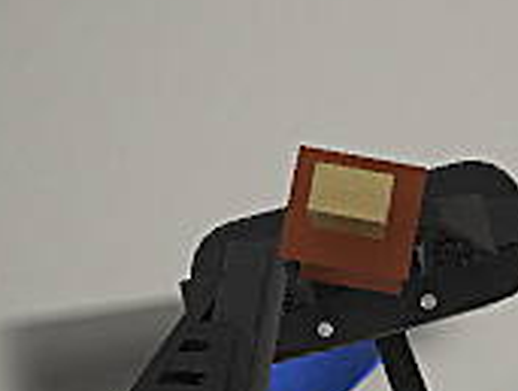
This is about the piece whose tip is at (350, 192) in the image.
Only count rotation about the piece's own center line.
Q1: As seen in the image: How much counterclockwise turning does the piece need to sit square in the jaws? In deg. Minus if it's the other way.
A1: 25
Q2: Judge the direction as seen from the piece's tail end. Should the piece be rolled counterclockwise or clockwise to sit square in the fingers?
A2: clockwise
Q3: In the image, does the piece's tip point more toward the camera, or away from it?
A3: toward
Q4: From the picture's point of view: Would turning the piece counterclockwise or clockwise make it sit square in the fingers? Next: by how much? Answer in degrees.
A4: 25° counterclockwise
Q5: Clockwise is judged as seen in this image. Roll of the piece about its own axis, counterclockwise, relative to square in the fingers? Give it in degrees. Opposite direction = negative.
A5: -25
